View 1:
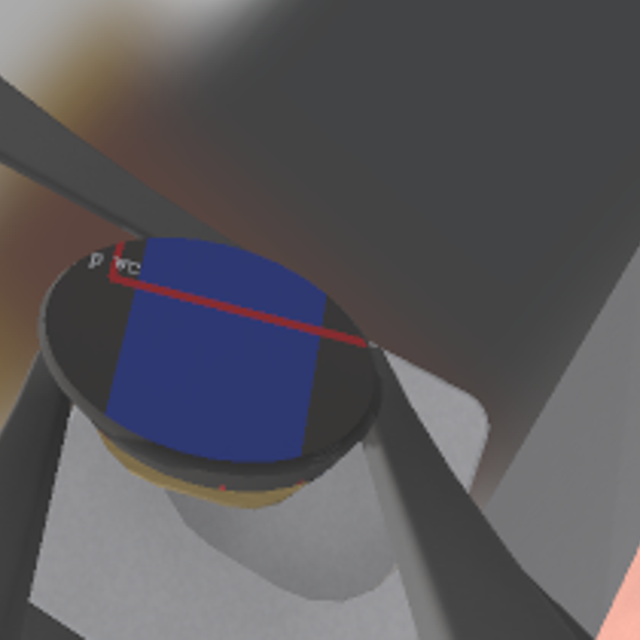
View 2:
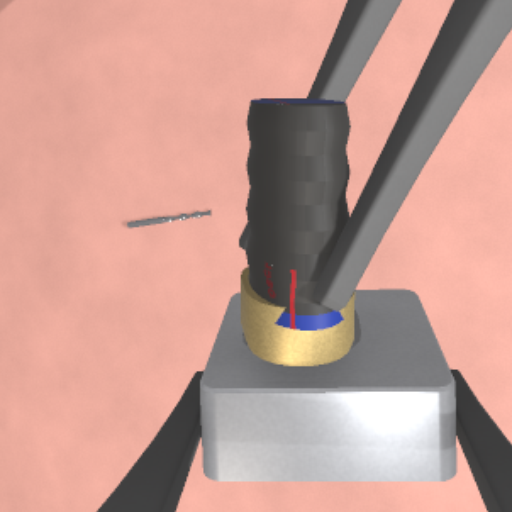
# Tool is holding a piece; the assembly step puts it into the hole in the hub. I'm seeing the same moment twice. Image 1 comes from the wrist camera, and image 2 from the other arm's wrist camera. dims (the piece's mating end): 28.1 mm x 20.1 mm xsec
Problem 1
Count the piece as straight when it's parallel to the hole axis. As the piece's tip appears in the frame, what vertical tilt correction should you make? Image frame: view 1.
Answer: Tip tilted down
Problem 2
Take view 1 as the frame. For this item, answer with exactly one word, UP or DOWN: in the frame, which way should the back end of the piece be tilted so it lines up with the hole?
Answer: UP
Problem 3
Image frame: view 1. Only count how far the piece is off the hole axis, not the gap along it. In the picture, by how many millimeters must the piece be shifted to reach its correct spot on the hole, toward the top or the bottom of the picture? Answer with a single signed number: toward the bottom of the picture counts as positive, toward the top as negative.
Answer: +6.0 mm
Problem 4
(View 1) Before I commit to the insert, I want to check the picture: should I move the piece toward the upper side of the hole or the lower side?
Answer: Move it toward the lower side in the picture.
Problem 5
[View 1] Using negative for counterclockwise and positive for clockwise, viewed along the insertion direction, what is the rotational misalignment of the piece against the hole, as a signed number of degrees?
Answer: -14°
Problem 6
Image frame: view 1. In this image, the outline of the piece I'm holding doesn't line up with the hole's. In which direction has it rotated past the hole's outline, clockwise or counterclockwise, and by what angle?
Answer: Counterclockwise, 14°.
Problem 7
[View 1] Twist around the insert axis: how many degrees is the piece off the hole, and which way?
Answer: 14°, counterclockwise
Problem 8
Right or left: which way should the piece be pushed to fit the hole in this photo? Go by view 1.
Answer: It should be pushed to the right.
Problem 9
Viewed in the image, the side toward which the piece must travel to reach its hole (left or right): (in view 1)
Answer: Right
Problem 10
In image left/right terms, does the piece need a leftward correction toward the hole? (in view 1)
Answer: No
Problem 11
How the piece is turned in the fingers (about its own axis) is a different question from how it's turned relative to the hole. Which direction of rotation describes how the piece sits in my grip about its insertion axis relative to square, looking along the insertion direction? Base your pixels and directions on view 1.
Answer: Clockwise
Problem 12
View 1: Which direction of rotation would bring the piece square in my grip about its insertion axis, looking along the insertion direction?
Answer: Counterclockwise
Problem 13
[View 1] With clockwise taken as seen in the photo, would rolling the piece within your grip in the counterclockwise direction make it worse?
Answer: No
